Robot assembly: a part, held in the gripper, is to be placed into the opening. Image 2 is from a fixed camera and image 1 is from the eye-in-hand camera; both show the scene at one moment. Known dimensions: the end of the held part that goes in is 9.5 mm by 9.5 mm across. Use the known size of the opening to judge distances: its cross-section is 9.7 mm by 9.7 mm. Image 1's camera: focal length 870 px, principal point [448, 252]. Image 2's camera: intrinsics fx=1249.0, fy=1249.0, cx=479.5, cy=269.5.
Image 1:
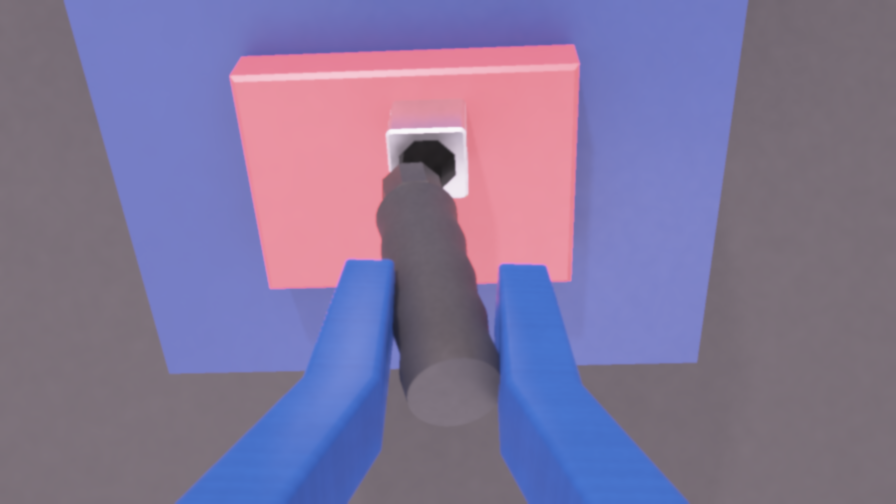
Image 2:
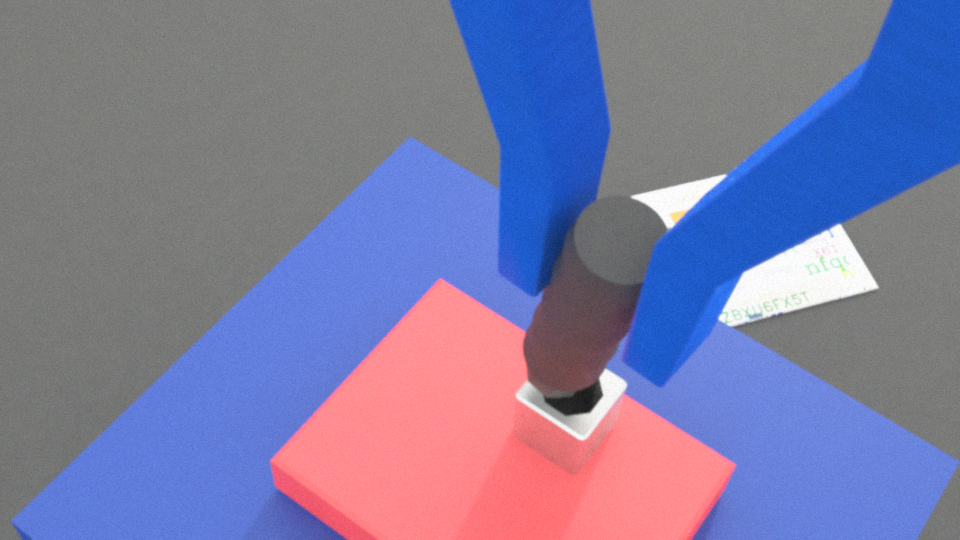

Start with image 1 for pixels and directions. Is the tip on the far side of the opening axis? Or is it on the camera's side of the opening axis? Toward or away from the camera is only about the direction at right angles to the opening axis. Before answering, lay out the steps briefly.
Image 1: tip at [410, 186], opening at [427, 165]
Image 2: tip at [555, 369], opening at [572, 388]
Let g be the gap along the axis, d the offset away from image 1's camera, and s the offset to the right in image 1
s ≈ -2.6 mm
In image 1 it looks 3.6 mm out along the axis: 0.46 g + 0.89 d + 0.02 s = 3.6
In image 2 it looks 2.3 mm out along the axis: 0.51 g - 0.73 d - 0.46 s = 2.3
Solving: g = 4.6 mm, d = 1.7 mm
Answer: far side
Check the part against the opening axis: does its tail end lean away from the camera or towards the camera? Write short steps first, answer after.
Tip at [410, 186]
30 mm back along its center line: [435, 303]
If it were straight, that would be at [397, 289]
The difference has a component of 13.2 px away from the camera
At about 5.84 px/mm, that's 13.2 / 5.84 = 2.3 mm
Its tail end leans asin(2.3 / 30) = 4° that way, so its tip points towards the camera
Answer: away
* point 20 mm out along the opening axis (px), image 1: [422, 226]
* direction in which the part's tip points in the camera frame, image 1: [-0.15, -0.61, 0.78]
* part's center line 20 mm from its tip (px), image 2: [580, 321]
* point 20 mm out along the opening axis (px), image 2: [586, 320]
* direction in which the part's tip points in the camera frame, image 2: [-0.12, 0.41, 0.90]
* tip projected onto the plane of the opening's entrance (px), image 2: [552, 384]
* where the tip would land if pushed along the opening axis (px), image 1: [411, 173]
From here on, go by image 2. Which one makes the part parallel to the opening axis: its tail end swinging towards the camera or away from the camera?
away
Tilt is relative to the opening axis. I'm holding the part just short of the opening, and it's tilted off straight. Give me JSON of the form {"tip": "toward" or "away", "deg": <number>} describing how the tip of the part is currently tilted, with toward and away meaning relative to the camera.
{"tip": "away", "deg": 9}
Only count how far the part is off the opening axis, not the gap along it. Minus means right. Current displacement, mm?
3.1 mm
